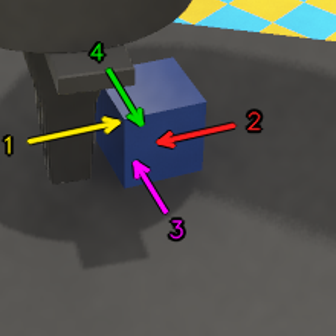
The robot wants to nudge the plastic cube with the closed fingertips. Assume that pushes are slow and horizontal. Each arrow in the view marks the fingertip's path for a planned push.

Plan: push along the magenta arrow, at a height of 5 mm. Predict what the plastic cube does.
It slides, and turns clockwise by about 15° (seen from above).
